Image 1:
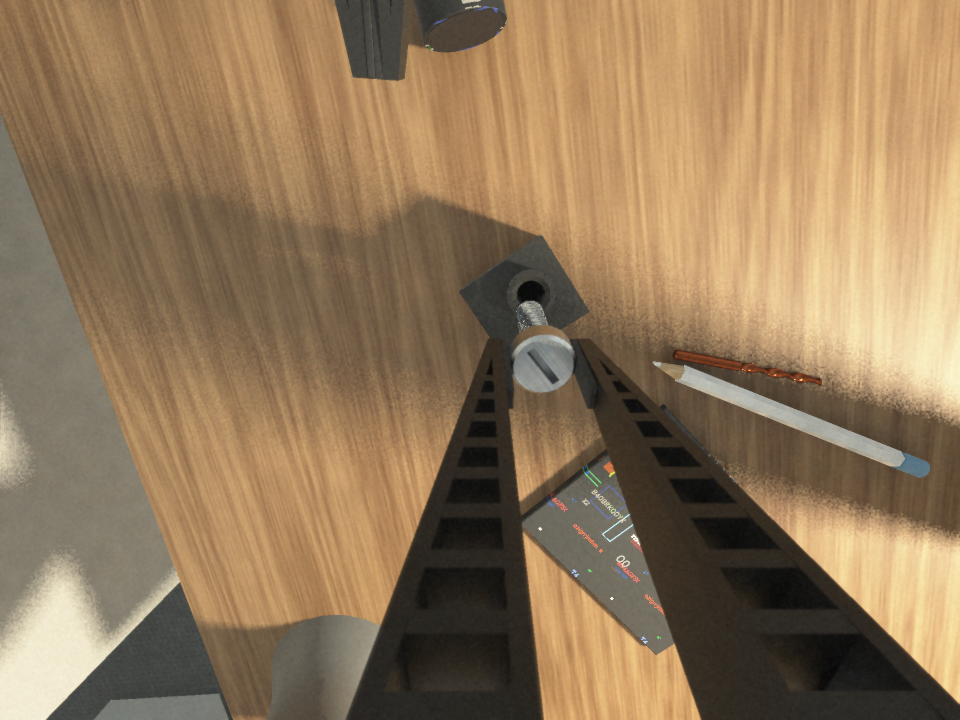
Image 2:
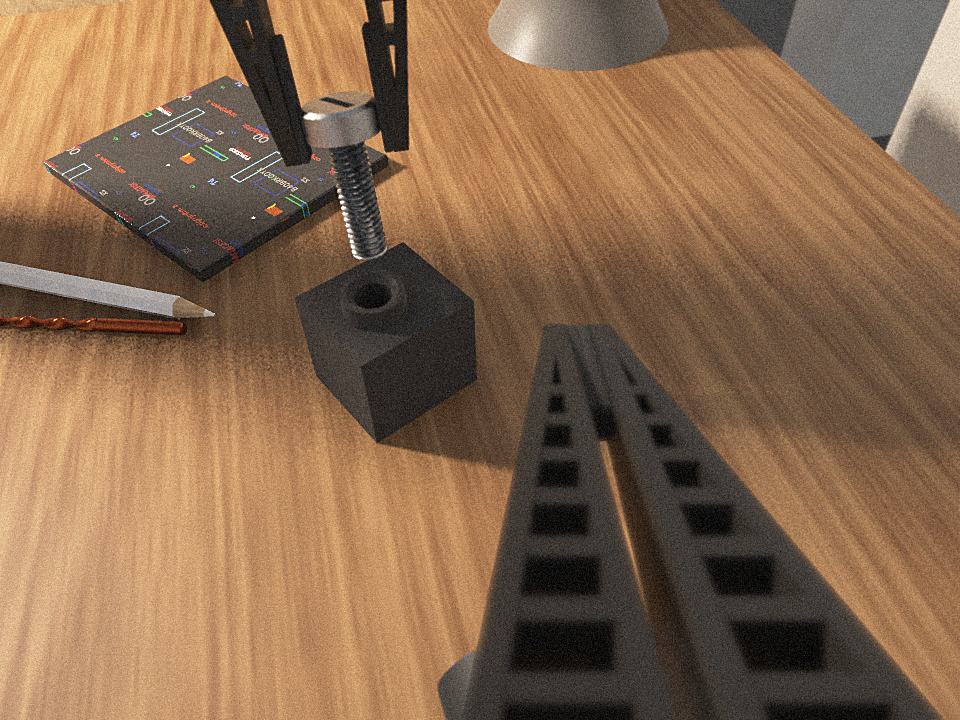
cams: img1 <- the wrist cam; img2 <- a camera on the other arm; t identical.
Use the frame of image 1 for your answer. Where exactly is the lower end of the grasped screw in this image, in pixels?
[529, 312]
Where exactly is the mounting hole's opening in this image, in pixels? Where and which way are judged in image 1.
[531, 295]
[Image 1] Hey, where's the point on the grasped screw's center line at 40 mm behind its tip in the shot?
[543, 365]
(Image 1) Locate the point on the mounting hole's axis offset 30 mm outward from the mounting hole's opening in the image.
[534, 306]
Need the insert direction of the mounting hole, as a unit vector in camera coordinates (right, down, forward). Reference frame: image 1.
[0.07, -0.26, 0.96]
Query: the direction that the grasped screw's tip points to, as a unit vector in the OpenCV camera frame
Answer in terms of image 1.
[0.00, -0.46, 0.89]
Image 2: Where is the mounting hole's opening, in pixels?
[372, 290]
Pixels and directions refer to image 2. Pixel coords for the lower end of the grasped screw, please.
[370, 252]
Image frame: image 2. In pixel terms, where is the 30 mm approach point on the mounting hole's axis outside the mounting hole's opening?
[356, 201]
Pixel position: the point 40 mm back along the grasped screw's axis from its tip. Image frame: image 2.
[337, 106]
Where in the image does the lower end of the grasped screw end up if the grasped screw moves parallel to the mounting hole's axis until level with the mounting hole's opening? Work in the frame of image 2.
[374, 277]
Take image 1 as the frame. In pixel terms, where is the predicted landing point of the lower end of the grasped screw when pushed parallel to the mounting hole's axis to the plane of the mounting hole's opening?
[528, 308]
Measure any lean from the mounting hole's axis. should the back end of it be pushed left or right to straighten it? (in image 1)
left
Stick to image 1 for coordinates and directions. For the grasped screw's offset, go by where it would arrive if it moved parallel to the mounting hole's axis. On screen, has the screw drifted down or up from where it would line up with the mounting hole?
Down
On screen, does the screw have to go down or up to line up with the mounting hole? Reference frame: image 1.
Up
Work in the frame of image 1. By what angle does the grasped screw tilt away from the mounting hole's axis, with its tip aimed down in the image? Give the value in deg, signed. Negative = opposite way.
-13
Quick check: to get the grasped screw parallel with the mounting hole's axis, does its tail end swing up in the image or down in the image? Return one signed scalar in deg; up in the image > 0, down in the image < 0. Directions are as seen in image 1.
+13
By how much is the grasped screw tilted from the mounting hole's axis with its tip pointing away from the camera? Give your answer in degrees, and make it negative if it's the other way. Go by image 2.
-13
